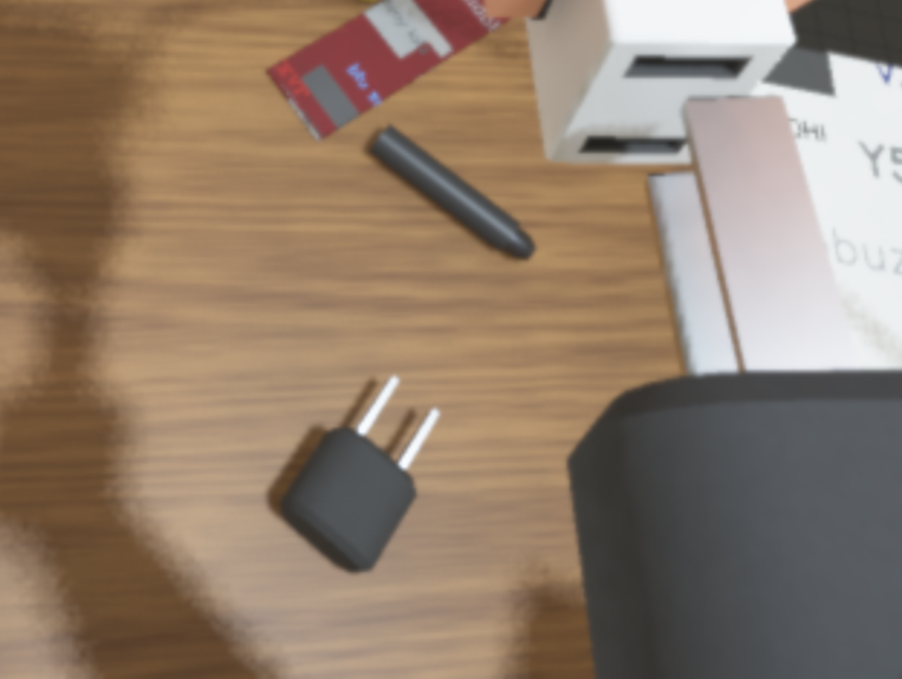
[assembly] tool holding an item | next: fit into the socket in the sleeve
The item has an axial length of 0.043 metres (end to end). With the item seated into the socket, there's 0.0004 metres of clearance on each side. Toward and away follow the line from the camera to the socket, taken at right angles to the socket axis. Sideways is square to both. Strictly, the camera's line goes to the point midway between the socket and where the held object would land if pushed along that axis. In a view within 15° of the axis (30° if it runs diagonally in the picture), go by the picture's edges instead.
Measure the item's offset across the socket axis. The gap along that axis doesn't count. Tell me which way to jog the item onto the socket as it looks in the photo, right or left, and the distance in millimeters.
Left, 2.8 millimeters
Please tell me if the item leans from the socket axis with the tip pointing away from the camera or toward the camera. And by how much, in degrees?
0°
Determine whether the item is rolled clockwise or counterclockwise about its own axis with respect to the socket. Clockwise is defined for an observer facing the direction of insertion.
counterclockwise
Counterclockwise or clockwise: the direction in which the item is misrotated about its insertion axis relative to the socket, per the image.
counterclockwise
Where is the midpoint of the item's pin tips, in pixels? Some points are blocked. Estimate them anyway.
[706, 138]
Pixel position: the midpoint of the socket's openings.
[658, 109]
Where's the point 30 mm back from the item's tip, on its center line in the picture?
[820, 623]
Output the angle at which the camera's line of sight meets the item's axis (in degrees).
67°
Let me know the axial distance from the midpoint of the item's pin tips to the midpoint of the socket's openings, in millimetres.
2.6 mm
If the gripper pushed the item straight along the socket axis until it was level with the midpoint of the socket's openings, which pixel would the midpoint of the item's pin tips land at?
[699, 106]
